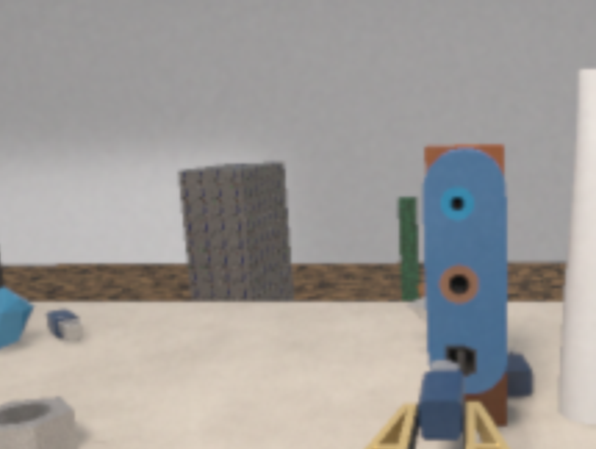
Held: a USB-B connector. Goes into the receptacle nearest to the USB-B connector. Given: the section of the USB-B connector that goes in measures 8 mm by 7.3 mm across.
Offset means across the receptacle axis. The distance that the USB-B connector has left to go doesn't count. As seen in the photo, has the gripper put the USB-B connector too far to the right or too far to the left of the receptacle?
It has put it too far to the left.

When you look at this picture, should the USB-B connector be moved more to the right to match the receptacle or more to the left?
right

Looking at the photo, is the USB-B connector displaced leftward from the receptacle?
Yes
